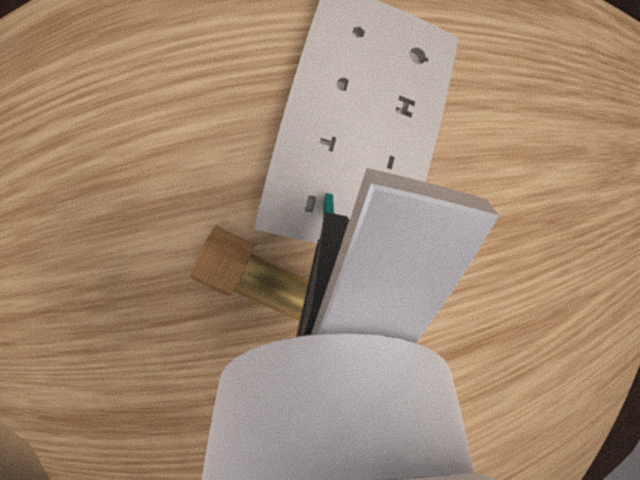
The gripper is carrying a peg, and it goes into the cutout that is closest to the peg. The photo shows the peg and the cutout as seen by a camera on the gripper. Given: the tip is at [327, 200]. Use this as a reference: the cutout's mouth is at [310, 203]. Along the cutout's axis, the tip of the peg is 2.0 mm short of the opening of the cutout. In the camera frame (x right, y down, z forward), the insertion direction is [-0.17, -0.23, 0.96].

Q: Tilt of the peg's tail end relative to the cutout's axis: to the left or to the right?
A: left
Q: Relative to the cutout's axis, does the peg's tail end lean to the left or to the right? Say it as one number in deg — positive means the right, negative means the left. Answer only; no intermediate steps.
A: -9
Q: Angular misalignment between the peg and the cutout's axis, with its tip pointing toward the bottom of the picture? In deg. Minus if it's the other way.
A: -24
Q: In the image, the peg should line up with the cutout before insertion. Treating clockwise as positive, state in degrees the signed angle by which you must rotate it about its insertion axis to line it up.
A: +7°
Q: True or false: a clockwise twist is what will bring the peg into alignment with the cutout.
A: True
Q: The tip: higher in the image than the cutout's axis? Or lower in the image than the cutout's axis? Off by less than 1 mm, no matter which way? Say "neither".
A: higher
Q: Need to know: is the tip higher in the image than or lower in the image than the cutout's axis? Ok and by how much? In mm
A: 1.9 mm higher
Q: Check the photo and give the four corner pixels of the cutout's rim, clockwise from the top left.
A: [308, 194], [317, 196], [312, 213], [304, 211]
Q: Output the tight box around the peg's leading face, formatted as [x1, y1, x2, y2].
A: [322, 192, 333, 207]
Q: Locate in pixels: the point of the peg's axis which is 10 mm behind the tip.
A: [328, 211]
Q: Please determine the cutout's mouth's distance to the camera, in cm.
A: 16.0 cm
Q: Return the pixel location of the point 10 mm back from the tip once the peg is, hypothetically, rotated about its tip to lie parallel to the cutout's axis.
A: [332, 202]
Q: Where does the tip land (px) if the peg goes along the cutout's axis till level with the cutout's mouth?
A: [327, 199]
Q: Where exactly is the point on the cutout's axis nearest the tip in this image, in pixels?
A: [311, 204]
